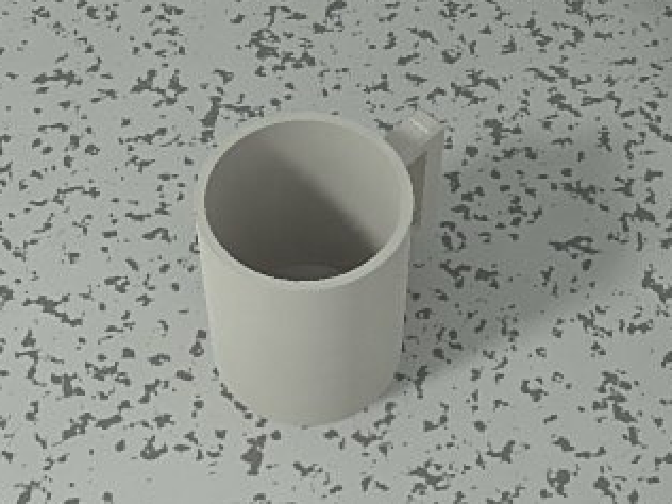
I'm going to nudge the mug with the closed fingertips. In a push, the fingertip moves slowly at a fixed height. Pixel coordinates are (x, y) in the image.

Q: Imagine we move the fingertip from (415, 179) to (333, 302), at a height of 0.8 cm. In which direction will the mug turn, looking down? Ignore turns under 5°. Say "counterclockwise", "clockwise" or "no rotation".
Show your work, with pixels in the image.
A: In the image, it goes mostly down.
The center of mass is at (318, 273). Projected to the push's height, it's at (319, 320).
The push's line passes through the center of mass.
Pushing down, through the center of mass, slides it with almost no turn.
Answer: no rotation
